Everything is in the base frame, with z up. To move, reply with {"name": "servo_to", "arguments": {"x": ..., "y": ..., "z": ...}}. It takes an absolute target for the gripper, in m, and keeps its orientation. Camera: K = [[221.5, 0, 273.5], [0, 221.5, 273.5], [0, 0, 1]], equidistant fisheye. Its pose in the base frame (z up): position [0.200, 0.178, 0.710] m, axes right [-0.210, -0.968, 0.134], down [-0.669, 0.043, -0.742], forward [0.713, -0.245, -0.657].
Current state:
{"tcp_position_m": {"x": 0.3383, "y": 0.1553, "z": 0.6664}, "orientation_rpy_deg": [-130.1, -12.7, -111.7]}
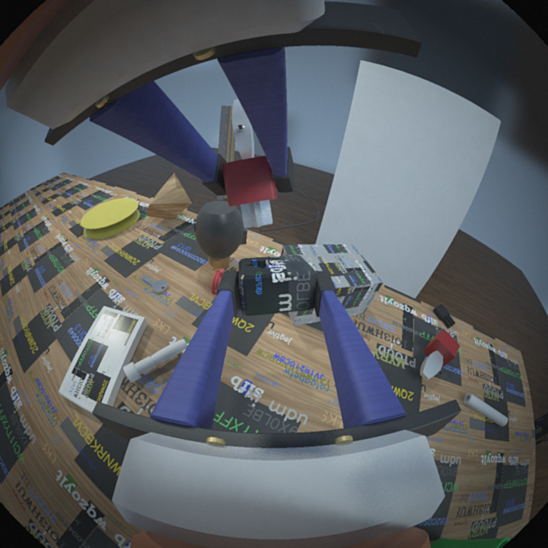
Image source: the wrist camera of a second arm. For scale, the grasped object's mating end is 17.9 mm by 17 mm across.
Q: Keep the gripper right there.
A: {"name": "servo_to", "arguments": {"x": 0.3383, "y": 0.1553, "z": 0.6664}}
